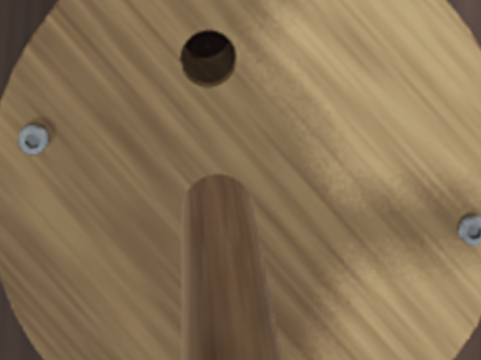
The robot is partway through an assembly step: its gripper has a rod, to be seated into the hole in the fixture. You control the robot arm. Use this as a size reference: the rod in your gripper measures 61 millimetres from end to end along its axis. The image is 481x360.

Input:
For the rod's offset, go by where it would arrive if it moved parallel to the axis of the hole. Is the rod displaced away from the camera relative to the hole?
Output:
Yes
